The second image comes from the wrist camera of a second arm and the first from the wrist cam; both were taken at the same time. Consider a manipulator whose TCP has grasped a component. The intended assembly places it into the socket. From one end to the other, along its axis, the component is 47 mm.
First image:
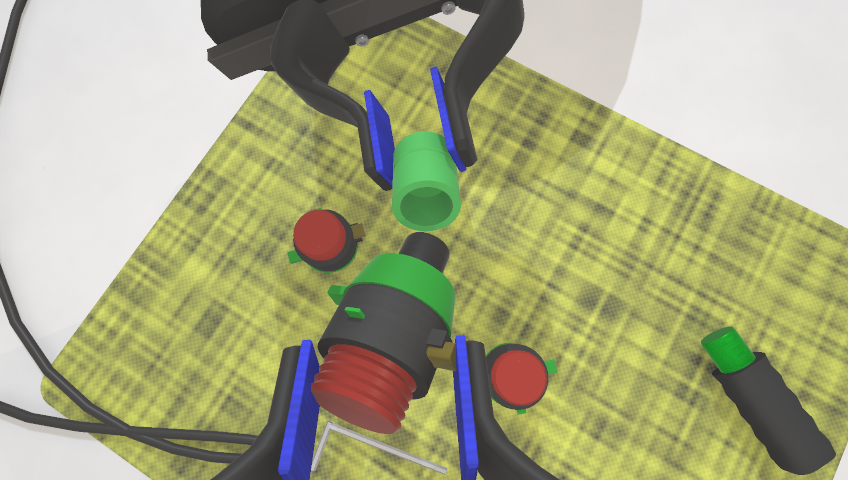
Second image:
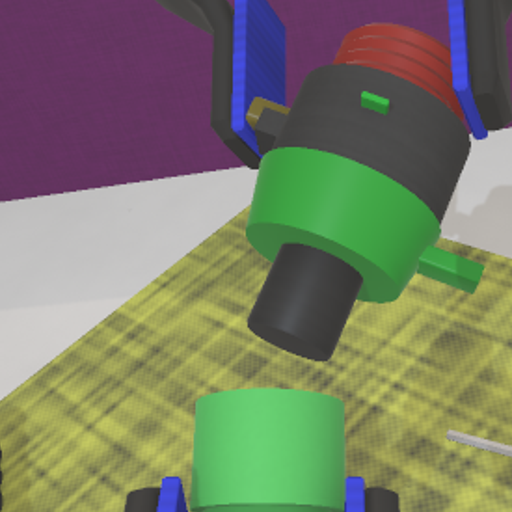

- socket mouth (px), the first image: [426, 207]
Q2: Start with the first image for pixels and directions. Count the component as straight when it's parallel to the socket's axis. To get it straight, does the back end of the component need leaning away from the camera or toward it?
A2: Toward the camera
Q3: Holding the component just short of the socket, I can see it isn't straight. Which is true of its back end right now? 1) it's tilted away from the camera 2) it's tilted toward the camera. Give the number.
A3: 1
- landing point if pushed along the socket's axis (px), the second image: [286, 413]
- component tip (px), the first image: [427, 247]
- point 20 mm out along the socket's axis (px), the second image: [274, 260]
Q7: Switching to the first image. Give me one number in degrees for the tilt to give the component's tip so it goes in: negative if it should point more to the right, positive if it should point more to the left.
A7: +22.0°
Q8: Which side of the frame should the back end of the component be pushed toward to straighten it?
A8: Right
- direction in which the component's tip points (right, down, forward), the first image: [0.35, -0.74, 0.57]
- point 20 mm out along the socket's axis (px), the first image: [429, 262]
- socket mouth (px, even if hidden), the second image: [270, 405]
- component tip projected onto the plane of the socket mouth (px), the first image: [426, 221]
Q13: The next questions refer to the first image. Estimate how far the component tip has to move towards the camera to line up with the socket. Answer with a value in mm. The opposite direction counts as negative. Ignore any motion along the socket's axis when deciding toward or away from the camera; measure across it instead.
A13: +6
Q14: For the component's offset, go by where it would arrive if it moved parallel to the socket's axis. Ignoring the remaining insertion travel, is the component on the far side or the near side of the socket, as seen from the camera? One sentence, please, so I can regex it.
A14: It is on the far side.
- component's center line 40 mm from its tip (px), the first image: [365, 383]
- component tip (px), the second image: [287, 342]
